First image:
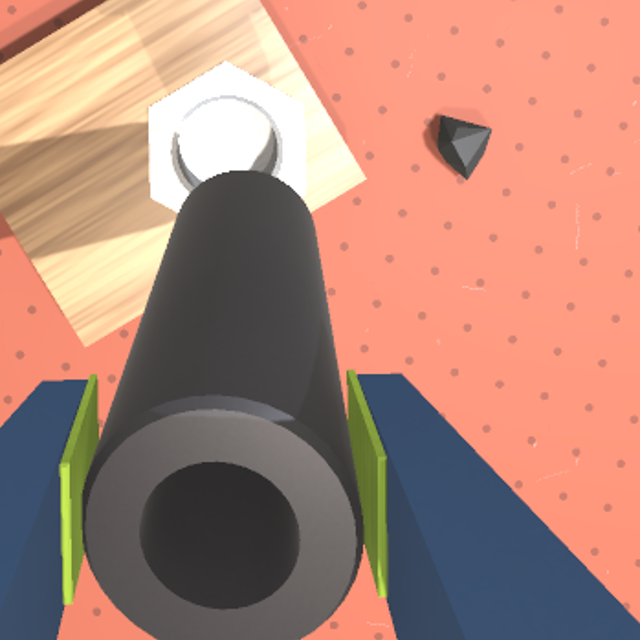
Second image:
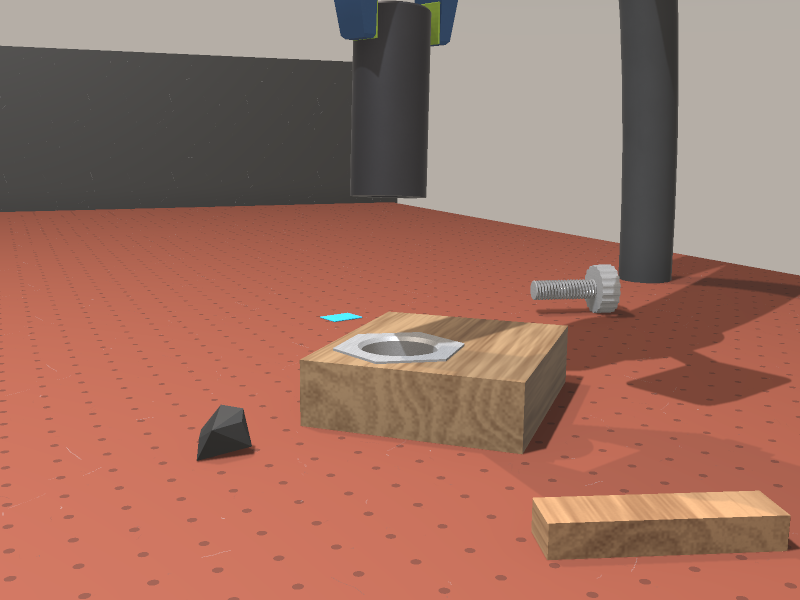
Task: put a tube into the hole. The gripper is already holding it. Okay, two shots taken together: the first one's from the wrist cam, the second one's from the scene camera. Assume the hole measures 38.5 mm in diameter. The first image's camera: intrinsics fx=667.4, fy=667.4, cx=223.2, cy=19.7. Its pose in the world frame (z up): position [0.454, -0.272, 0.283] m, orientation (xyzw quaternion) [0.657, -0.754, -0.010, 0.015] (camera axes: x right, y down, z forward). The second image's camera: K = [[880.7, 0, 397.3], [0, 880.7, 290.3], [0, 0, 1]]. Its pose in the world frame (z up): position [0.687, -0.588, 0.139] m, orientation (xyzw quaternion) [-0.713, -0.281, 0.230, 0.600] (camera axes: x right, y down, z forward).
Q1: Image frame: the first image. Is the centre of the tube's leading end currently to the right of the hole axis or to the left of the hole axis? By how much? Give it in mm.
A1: Right, 3.4 mm
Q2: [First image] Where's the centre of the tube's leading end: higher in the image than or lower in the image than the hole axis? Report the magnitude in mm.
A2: Lower, 5.9 mm
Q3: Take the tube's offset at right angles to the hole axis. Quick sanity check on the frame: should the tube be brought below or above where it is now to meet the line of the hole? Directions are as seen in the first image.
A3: Above
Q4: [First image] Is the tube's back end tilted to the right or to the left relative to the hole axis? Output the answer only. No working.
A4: Left
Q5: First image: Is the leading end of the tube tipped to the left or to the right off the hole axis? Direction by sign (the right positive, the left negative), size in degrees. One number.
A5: 4
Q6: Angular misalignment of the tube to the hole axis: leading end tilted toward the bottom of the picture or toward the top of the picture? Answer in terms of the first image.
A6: Up
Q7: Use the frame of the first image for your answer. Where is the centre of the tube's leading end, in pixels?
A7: [244, 238]
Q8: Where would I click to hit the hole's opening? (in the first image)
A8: [227, 151]
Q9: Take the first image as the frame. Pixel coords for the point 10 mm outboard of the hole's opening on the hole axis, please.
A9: [227, 157]
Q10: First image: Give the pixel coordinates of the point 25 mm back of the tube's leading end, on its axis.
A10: [240, 286]
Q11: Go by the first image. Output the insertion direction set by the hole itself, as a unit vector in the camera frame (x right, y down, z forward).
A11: [-0.01, -0.03, 1.00]
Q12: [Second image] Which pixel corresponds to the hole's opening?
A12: [399, 345]
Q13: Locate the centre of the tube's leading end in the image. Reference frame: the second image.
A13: [388, 196]
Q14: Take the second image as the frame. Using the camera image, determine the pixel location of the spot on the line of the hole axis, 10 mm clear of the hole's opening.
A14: [399, 326]
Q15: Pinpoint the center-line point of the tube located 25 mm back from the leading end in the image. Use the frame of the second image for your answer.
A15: [389, 145]
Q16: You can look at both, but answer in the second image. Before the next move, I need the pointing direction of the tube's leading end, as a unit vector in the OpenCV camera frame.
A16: [-0.02, 1.00, 0.07]
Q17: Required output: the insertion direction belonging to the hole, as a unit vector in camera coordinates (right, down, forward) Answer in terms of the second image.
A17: [-0.01, 0.98, 0.18]
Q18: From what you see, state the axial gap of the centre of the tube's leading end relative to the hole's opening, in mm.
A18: 74.8 mm
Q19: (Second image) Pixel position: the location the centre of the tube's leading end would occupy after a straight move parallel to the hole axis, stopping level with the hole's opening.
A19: [387, 344]
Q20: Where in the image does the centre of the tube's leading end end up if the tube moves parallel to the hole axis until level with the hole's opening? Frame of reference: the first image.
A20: [236, 166]
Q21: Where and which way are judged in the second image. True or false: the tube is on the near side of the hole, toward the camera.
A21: False
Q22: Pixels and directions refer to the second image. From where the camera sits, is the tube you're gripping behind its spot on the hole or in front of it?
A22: Behind
